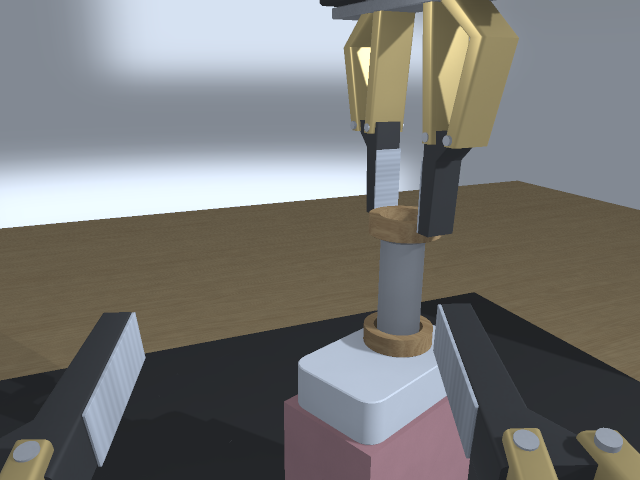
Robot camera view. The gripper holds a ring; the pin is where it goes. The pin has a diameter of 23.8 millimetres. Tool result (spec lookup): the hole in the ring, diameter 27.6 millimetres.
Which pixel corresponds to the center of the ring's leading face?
(404, 233)
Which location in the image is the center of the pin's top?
(403, 238)
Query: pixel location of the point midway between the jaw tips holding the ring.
(406, 221)
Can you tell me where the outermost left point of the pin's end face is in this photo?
(380, 237)
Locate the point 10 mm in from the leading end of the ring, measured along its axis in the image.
(405, 214)
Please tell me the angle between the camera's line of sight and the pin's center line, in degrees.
73.3°
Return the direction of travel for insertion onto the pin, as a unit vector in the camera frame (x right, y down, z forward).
[0.00, 0.95, 0.30]
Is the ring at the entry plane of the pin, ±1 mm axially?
no
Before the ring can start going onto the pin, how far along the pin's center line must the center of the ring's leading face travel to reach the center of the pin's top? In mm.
3.0 mm
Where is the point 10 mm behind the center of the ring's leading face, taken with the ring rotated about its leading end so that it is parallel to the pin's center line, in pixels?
(405, 214)
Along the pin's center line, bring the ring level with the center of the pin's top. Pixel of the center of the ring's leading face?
(404, 238)
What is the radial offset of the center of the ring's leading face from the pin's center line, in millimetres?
0.7 mm
